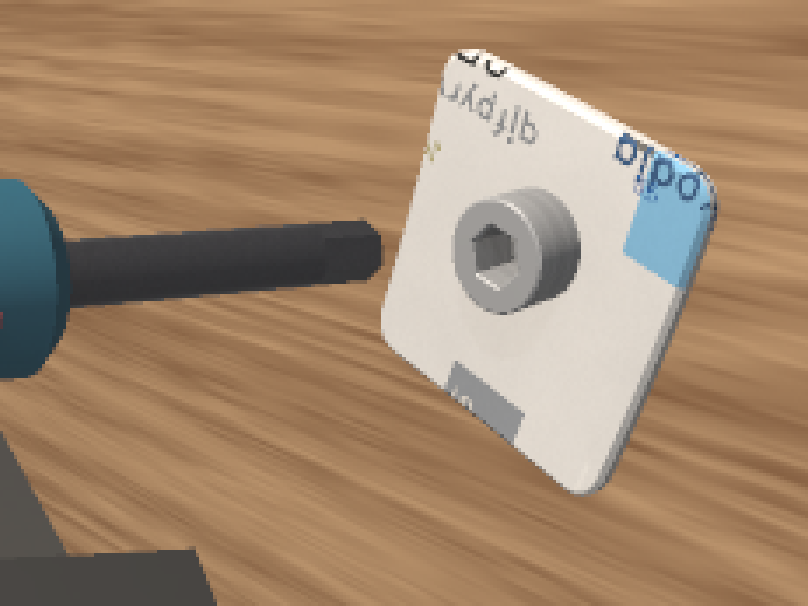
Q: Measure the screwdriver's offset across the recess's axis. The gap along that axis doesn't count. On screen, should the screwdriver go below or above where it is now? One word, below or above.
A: below
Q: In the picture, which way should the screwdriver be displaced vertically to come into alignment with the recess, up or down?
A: Down
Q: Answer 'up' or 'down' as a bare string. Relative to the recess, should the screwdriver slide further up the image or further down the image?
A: down
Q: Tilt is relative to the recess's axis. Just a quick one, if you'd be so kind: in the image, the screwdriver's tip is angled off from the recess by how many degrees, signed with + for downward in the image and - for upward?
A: +8°
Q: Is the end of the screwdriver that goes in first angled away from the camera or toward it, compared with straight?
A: toward
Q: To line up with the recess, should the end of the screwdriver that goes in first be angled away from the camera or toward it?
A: away
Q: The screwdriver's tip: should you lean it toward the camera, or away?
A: away
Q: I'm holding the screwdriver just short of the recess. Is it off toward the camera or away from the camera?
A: It's off away from the camera.
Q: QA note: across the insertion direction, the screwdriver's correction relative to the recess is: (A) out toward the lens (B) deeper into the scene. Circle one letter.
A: A
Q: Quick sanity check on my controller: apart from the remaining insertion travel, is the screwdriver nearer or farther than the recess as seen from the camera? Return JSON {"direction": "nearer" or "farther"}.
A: {"direction": "farther"}
